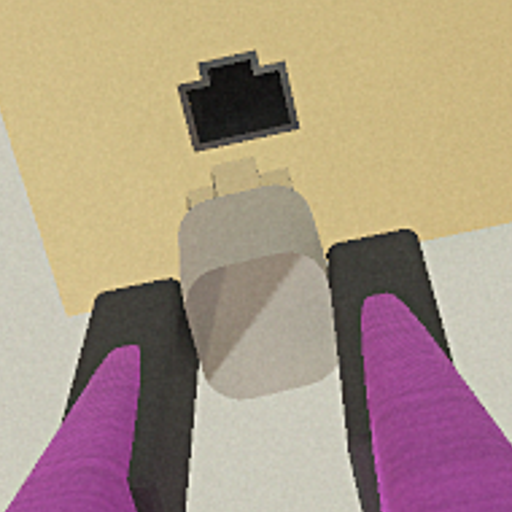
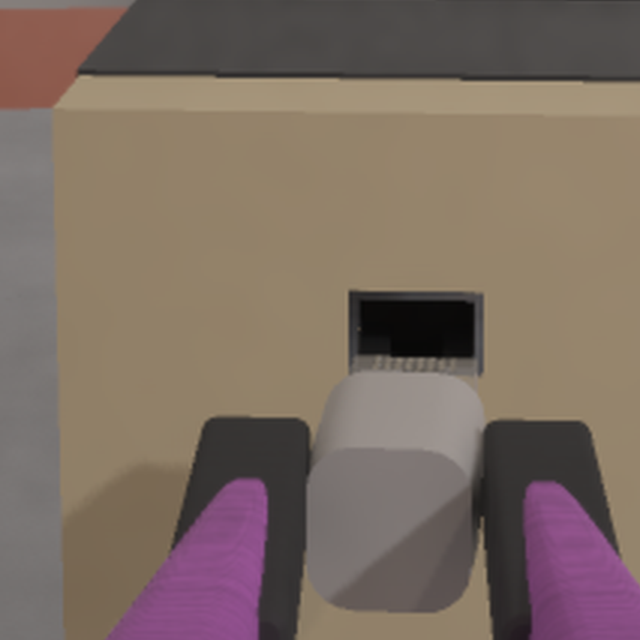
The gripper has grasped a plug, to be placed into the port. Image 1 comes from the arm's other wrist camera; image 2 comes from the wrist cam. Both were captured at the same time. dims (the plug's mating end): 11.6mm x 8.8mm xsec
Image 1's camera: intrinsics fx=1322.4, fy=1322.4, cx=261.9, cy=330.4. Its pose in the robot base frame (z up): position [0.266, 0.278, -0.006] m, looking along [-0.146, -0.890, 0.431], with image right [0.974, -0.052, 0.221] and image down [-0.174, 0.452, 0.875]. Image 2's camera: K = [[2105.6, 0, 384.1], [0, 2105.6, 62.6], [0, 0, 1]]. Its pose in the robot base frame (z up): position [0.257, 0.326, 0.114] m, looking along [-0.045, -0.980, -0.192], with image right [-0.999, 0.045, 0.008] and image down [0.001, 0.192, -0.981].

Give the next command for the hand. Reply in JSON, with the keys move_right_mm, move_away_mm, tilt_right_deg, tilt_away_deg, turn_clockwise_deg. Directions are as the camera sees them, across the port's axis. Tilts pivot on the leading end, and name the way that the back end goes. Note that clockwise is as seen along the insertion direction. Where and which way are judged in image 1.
{"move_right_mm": -0.7, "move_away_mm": -3.4, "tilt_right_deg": -3, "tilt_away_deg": 1, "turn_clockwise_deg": 0}
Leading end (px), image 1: [243, 205]
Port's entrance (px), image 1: [238, 107]
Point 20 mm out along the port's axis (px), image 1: [238, 156]
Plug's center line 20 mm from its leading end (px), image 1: [255, 274]
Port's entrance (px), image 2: [416, 333]
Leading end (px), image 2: [416, 390]
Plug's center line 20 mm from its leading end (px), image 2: [400, 471]
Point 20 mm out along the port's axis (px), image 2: [414, 398]
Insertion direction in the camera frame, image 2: [0.02, -0.19, 0.98]
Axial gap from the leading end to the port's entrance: 27.2 mm
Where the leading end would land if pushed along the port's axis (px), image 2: [417, 302]
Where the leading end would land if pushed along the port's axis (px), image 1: [243, 132]

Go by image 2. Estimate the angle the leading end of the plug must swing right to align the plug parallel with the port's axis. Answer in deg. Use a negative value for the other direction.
-3

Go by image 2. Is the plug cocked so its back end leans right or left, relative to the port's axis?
Left
